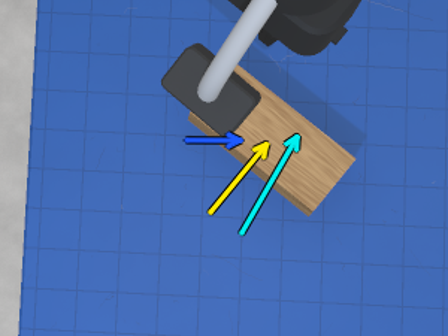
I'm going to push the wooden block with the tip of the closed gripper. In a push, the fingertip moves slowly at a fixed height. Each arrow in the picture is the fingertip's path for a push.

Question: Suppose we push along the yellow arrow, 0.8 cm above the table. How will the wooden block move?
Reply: It slides along with almost no turn.

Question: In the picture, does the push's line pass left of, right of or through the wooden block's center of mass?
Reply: Through it

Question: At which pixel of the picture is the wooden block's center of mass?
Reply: [270, 138]

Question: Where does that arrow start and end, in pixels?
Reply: From [210, 212] to [266, 144]
